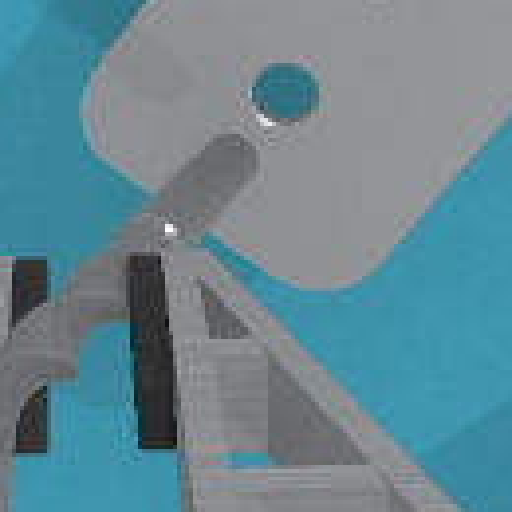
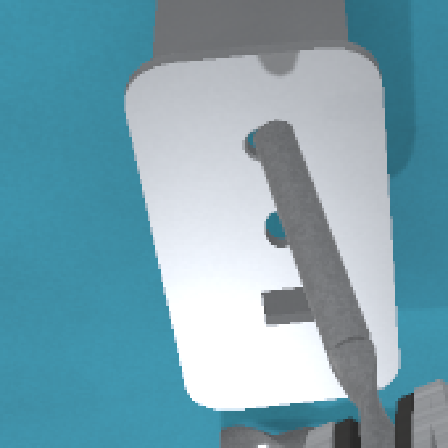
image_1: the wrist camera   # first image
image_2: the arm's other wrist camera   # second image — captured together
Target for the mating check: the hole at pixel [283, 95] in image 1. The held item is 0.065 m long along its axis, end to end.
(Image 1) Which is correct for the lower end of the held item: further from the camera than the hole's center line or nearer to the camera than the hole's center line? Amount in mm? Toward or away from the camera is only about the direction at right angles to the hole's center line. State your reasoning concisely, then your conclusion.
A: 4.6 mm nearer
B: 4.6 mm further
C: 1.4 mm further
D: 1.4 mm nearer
Image 1: leading end at (231, 159), hole at (283, 95)
Image 2: leading end at (272, 132), hole at (268, 144)
Let g be the gap along the axis, d the offset away from image 1's camera, and s the offset to the right in image 1
s ≈ -3.5 mm
In image 1 it looks 5.6 mm out along the axis: 0.39 g + 0.92 d + 0.03 s = 5.6
In image 2 it looks -1.4 mm out along the axis: 0.7 g - 0.59 d + 0.39 s = -1.4
Solving: g = 3.8 mm, d = 4.6 mm
Final answer: B

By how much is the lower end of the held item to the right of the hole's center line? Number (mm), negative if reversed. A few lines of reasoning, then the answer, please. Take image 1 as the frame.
Leading end at (231, 159), hole at (283, 95)
Gap along the axis ≈ 3.8 mm
Pushed straight in, it lands at (234, 140)
Its miss has a component of 42.6 px to the left
Scale that way ≈ 12.02 px/mm
Offset = 42.6 / 12.02 = 3.5 mm
Final answer: -3.5

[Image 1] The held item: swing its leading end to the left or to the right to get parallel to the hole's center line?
Left

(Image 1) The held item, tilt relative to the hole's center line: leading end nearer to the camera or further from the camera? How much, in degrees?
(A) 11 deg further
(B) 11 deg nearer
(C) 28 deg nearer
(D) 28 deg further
A
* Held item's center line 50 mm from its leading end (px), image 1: (59, 338)
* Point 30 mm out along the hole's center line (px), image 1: (266, 263)
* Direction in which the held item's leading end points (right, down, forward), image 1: [0.27, -0.17, 0.95]
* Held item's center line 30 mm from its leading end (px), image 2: (352, 355)
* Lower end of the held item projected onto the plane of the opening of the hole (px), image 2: (271, 108)

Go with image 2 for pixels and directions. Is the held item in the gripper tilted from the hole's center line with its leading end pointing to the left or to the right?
Left

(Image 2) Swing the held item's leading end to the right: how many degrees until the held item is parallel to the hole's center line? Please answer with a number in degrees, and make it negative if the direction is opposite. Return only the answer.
14
